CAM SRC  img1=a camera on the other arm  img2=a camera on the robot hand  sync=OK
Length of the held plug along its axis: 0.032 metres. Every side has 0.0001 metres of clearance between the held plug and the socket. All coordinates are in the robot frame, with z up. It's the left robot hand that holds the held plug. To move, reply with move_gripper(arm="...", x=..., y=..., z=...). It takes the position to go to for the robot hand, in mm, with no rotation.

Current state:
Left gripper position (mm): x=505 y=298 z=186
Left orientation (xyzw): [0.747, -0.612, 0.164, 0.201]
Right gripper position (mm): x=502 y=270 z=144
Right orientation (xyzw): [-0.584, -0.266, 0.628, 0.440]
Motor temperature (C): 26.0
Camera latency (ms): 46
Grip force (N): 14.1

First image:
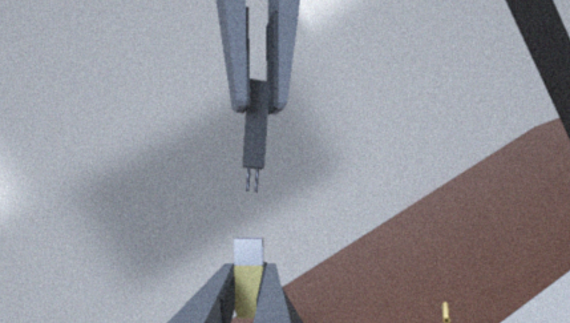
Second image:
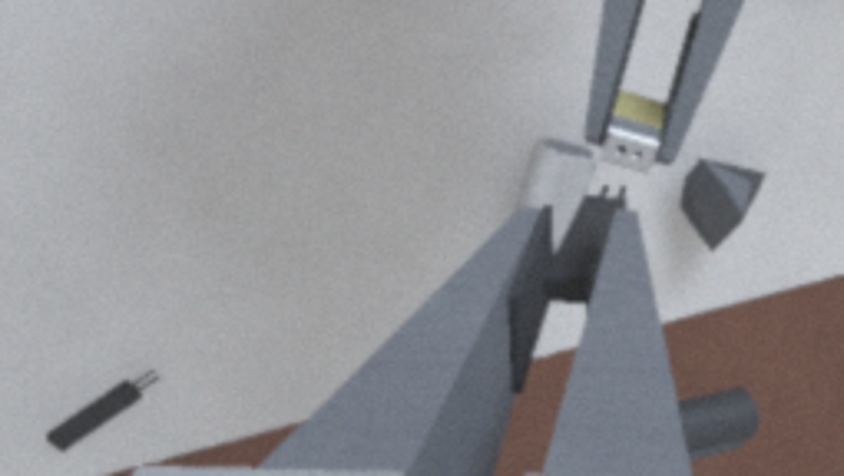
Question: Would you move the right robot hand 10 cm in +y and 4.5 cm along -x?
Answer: move_gripper(arm="right", x=457, y=370, z=144)
